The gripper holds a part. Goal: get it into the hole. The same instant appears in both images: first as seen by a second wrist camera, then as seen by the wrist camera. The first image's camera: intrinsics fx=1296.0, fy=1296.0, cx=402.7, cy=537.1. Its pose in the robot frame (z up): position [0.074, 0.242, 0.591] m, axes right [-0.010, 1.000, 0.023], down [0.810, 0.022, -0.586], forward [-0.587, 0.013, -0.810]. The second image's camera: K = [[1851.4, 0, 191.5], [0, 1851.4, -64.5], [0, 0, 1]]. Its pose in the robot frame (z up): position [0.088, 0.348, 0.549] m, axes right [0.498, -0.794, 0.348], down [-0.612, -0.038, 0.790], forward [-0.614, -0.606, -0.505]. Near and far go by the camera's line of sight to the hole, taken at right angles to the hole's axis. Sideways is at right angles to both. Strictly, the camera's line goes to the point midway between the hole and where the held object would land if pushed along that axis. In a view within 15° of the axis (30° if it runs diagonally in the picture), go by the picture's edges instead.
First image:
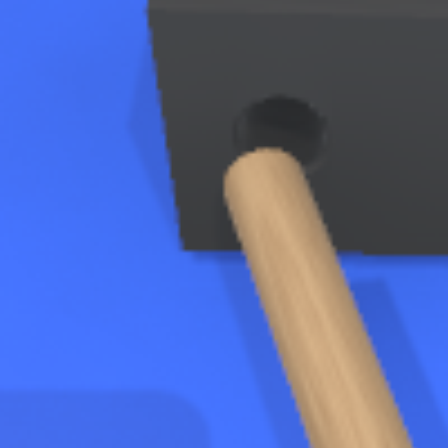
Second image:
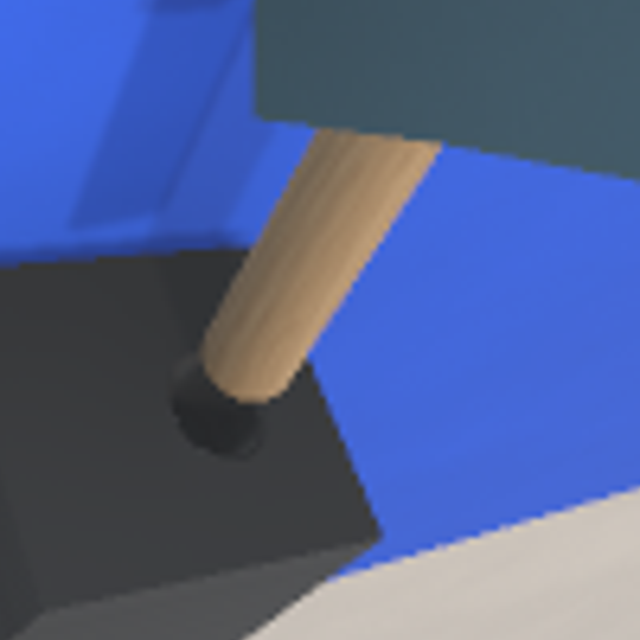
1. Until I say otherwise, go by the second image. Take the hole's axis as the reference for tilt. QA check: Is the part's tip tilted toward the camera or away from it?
The tip is tilted 16° away from the camera.

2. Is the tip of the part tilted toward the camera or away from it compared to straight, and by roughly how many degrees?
Away from the camera, 16°

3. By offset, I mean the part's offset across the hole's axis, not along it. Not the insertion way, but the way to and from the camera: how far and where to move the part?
3.3 mm closer to the camera

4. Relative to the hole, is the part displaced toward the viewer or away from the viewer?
Away from the viewer

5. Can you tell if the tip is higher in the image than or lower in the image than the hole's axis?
Higher

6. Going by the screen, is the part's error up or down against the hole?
The error is up on the screen.
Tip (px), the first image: [263, 183]
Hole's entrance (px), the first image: [282, 138]
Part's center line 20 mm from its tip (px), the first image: [305, 295]
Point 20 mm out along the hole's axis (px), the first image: [271, 250]
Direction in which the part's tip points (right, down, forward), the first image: [-0.29, -0.78, 0.55]
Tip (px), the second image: [248, 356]
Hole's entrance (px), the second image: [218, 406]
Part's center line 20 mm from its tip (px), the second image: [301, 266]
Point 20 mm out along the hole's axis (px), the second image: [323, 311]
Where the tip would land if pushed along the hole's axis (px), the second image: [225, 377]
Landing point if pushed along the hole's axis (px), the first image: [266, 158]
